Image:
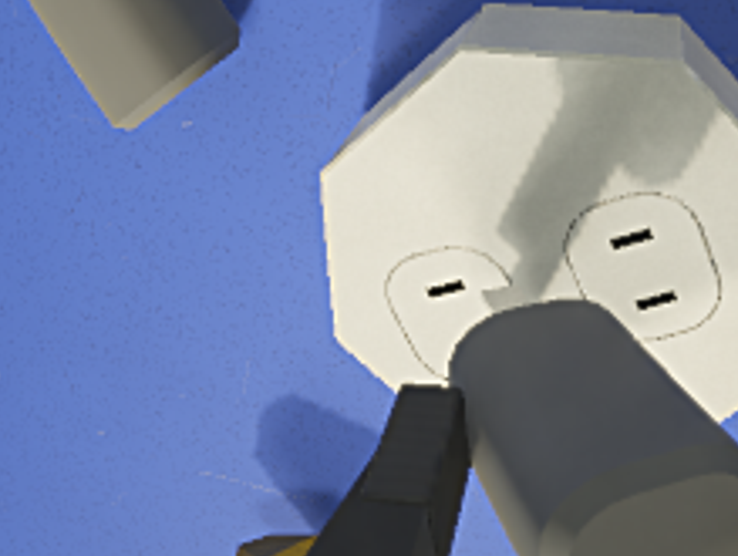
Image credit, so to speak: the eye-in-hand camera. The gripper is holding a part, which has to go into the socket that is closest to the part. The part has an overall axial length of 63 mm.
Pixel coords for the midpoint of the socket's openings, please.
(460, 318)
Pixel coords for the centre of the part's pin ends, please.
(501, 324)
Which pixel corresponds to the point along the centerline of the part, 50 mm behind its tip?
(620, 497)
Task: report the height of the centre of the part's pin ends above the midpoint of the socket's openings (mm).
4.6 mm
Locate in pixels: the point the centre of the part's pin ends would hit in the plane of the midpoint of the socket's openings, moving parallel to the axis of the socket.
(505, 309)
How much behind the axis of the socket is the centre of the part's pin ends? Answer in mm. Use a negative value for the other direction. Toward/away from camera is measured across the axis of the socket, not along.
-4.7
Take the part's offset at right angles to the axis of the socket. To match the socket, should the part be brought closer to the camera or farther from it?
Farther
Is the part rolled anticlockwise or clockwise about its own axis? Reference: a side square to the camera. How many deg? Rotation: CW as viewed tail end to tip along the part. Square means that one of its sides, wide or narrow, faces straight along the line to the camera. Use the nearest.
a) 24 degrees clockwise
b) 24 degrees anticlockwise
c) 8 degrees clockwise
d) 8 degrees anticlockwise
a
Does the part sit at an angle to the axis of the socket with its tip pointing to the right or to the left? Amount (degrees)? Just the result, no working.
left, 22 degrees
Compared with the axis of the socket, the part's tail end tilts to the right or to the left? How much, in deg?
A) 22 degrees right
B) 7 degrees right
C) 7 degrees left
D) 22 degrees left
A
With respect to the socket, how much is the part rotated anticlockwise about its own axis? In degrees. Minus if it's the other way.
-19
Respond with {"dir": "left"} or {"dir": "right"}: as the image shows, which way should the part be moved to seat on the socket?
{"dir": "left"}
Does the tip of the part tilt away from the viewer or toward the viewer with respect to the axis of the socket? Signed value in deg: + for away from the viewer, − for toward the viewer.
14
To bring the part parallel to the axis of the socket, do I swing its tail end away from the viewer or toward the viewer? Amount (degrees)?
away, 14 degrees
